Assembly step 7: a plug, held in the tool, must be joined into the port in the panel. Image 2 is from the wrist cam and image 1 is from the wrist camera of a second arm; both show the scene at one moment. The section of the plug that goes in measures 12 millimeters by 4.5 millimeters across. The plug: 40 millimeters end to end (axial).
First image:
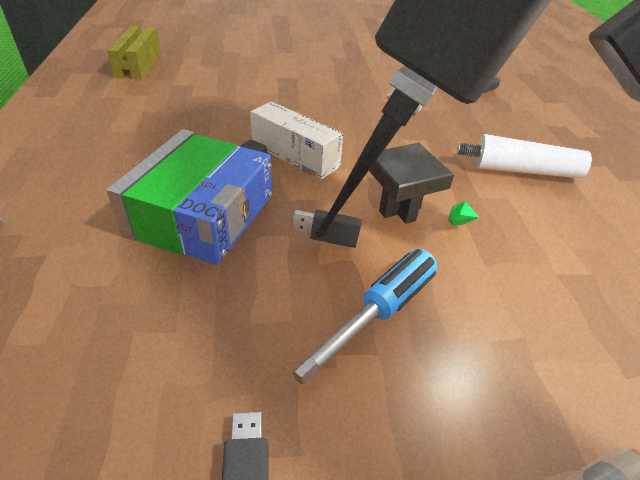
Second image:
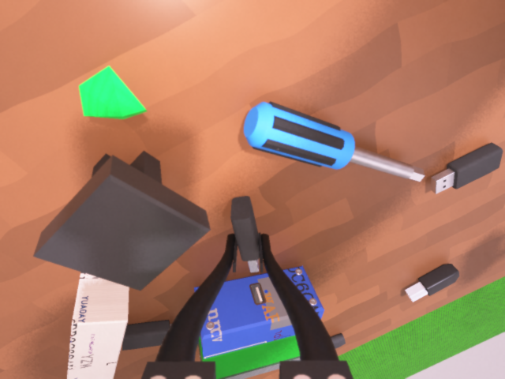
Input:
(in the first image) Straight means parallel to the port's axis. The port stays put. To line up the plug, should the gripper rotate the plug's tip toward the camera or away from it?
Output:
Rotate the tip 12° away from the camera.
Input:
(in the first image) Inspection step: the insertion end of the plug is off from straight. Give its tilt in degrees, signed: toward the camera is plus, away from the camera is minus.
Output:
12°
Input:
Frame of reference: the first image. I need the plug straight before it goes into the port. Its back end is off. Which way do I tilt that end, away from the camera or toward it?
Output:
Toward the camera.
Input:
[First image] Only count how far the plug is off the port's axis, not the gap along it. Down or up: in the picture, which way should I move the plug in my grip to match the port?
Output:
down
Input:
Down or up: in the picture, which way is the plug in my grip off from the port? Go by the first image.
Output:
up
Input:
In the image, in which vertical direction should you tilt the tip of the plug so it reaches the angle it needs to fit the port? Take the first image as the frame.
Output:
Up
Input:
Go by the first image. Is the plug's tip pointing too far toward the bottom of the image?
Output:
Yes
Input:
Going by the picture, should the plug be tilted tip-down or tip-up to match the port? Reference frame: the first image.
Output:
tip-up
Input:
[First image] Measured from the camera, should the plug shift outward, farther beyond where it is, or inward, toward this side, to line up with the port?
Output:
Inward
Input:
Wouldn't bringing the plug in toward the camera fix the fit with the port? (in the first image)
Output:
Yes
